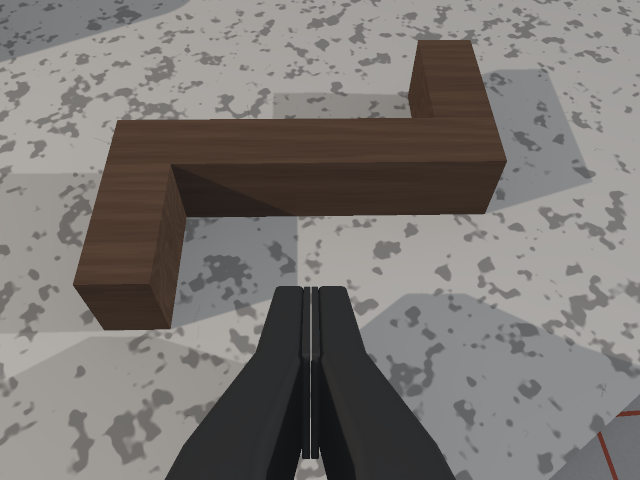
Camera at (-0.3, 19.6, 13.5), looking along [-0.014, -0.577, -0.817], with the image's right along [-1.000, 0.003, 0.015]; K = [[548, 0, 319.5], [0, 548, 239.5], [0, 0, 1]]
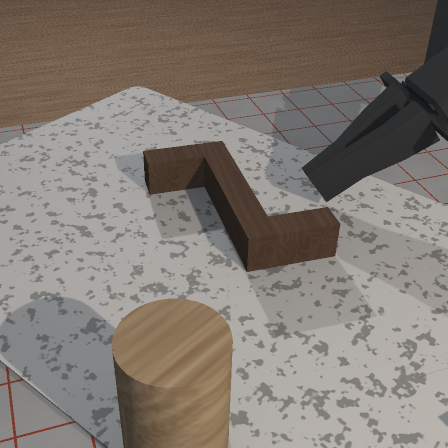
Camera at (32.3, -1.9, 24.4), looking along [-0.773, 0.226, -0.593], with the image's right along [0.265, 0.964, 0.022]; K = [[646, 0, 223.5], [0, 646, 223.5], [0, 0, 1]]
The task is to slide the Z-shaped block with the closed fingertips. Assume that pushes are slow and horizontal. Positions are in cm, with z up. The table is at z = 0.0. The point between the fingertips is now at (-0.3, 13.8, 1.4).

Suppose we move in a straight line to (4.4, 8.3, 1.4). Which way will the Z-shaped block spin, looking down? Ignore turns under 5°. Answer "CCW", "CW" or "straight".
CW

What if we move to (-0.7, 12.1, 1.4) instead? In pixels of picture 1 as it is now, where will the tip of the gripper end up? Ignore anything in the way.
(326, 272)

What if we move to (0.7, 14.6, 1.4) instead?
(266, 362)

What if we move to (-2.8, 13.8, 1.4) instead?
(415, 331)

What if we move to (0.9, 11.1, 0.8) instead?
(270, 255)

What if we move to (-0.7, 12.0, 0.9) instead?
(326, 279)
